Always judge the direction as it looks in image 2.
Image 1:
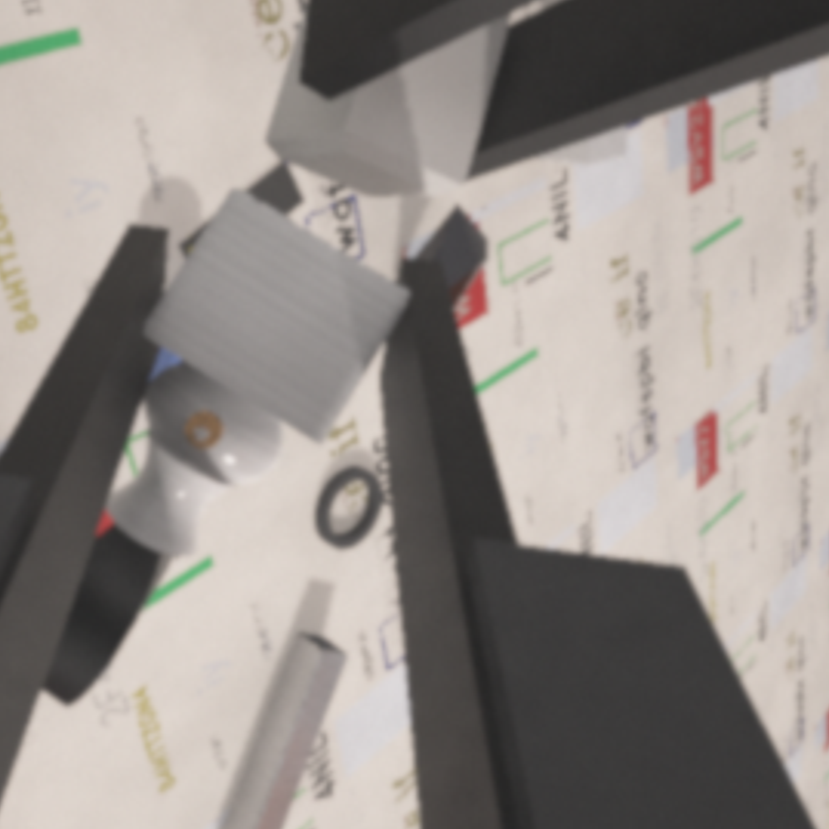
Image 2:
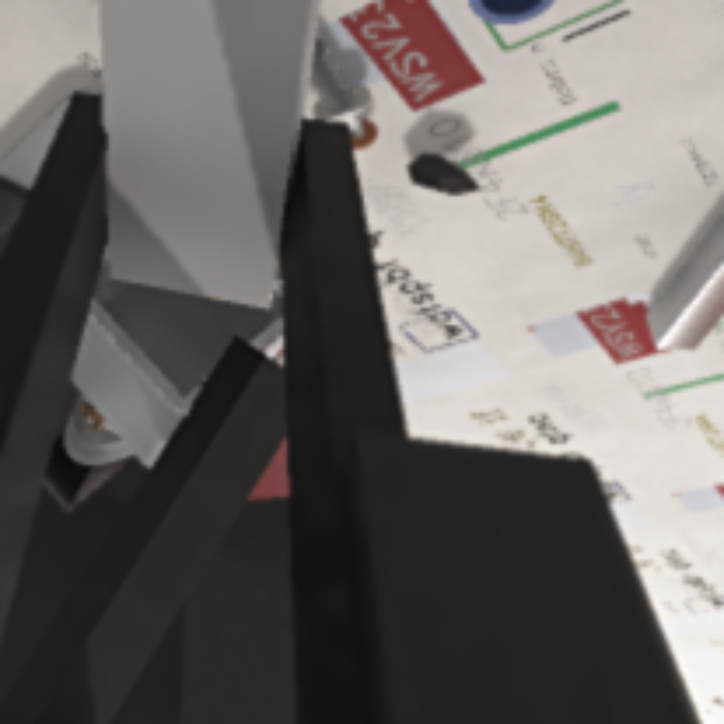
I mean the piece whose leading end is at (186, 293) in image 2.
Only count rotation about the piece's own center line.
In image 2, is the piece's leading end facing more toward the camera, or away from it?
toward
